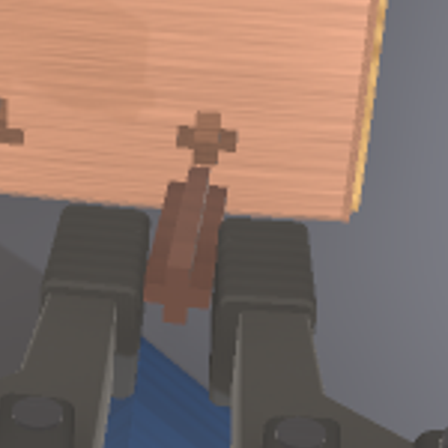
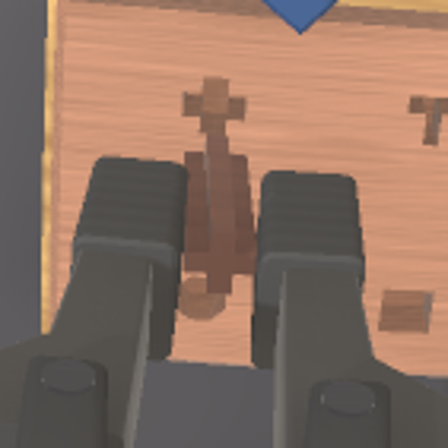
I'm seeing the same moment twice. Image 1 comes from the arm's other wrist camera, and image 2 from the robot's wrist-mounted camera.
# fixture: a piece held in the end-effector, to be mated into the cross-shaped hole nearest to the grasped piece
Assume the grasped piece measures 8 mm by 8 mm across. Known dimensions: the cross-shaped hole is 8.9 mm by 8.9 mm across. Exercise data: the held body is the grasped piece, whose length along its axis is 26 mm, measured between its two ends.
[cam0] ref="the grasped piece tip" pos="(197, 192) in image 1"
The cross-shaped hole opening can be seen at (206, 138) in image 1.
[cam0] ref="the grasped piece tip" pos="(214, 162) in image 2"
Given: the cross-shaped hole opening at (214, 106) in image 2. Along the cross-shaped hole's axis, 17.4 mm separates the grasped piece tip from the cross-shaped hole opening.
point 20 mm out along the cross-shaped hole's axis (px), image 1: (203, 204)
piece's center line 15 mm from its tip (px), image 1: (186, 248)
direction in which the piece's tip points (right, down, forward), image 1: [0.08, -0.26, 0.96]
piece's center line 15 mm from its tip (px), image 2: (218, 217)
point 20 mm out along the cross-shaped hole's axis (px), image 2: (207, 168)
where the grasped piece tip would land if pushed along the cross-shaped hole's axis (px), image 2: (220, 109)
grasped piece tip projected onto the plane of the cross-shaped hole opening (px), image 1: (201, 136)
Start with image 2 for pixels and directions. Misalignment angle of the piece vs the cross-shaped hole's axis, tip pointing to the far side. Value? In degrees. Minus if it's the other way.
0
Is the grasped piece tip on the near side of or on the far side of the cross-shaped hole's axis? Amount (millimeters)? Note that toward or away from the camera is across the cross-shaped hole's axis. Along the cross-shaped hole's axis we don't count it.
far side, 0.3 mm
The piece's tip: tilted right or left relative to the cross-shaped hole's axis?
left
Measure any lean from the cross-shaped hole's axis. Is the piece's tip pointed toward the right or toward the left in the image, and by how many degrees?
Toward the left, 4°
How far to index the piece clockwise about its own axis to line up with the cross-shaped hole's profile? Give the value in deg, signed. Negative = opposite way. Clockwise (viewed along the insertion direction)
0
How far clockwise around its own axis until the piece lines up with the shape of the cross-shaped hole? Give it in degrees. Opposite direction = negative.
0
